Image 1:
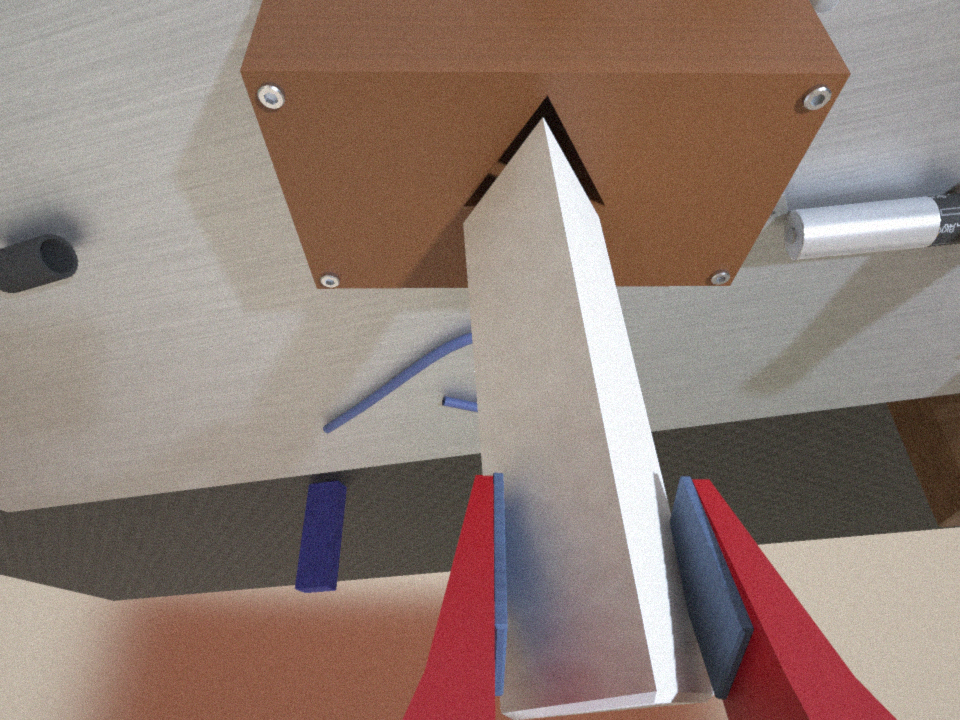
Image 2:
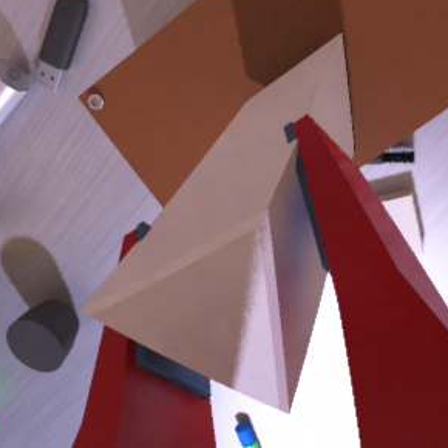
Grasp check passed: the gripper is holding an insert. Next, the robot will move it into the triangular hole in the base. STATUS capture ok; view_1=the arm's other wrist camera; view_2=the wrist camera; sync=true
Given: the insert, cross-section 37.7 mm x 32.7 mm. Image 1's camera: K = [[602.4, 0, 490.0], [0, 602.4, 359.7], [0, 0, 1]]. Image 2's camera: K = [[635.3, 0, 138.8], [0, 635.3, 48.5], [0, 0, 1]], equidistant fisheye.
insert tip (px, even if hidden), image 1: (534, 186)
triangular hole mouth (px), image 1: (538, 173)
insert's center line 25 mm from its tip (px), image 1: (546, 259)
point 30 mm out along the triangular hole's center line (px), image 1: (547, 260)
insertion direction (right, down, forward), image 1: [-0.03, -0.85, 0.53]
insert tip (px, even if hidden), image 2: (314, 93)
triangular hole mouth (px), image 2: (314, 95)
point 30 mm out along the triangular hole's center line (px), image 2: (305, 123)
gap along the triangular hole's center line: 4 mm
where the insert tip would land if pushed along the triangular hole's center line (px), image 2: (315, 90)
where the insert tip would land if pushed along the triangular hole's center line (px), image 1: (533, 176)

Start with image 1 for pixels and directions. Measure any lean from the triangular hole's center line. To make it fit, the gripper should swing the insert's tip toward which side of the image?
Right

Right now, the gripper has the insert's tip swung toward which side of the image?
Left

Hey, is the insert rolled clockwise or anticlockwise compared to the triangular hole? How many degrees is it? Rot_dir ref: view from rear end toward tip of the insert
0°

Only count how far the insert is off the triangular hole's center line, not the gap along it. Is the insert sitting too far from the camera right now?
Yes
